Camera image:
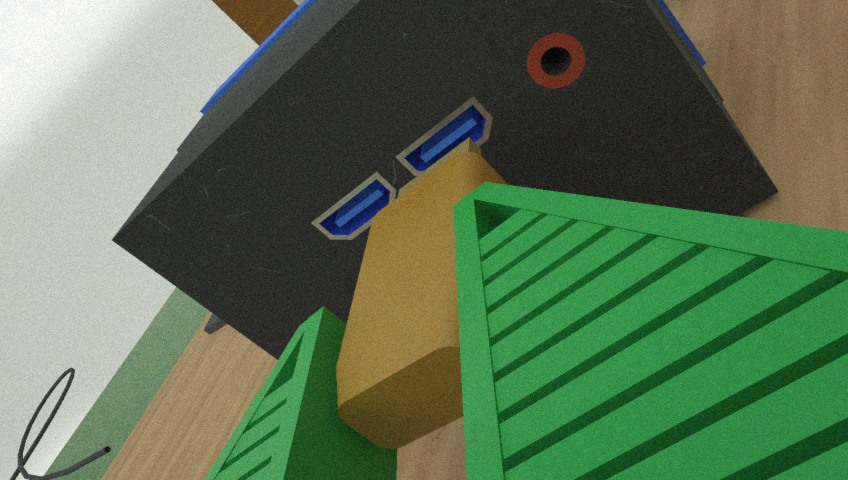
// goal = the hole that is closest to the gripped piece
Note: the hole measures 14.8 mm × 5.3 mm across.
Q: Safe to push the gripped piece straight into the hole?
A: Yes. It's lined up and straight, so push it straight in.
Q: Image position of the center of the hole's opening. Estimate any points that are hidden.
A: (447, 143)
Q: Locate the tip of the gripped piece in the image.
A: (443, 173)
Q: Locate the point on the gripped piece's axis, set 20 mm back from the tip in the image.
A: (434, 255)
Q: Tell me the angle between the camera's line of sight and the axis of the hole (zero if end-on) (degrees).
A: 28.8°
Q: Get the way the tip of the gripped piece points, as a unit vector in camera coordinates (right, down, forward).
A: [0.08, -0.60, 0.80]
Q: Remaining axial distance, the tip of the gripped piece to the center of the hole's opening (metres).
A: 0.0098 m
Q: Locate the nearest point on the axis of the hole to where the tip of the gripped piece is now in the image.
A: (444, 174)
